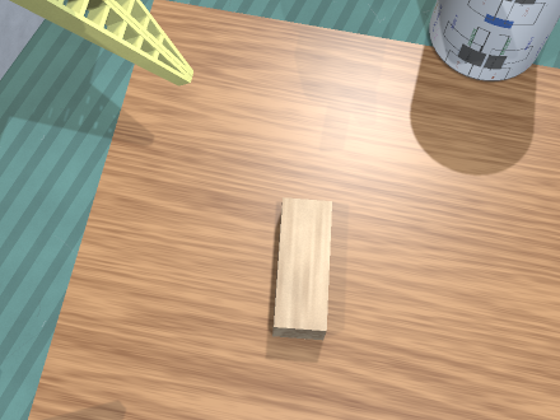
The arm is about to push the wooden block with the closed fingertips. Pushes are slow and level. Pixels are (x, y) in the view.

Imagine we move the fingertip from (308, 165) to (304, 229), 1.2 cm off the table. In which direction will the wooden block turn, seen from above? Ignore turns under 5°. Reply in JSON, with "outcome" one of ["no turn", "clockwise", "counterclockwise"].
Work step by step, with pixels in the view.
In the view, it goes mostly down.
The center of mass is at (302, 267).
The push's line passes through the center of mass.
Pushing down, through the center of mass, slides it with almost no turn.
Answer: {"outcome": "no turn"}
